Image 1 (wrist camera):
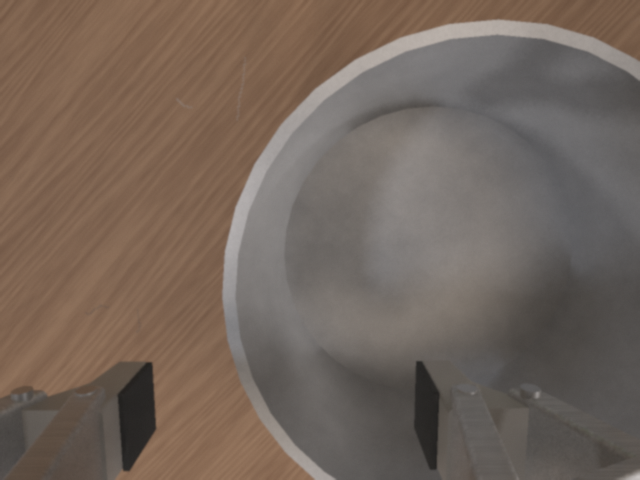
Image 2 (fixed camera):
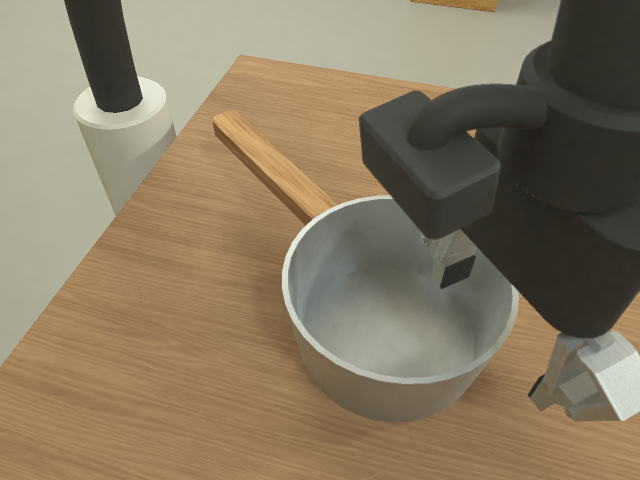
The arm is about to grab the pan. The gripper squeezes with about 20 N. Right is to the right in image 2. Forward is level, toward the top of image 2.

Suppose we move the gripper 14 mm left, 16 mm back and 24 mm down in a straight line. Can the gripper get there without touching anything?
Yes.
